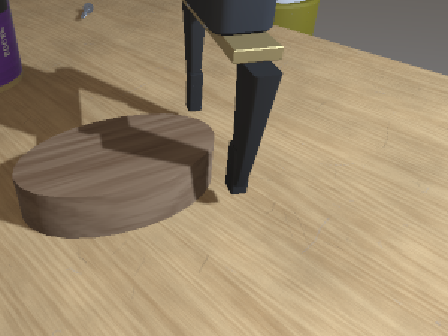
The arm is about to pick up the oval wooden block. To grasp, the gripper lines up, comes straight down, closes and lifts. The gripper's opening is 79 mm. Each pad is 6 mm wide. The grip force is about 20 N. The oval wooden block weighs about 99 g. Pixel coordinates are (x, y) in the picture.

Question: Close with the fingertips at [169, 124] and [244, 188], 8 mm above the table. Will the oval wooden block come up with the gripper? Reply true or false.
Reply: false
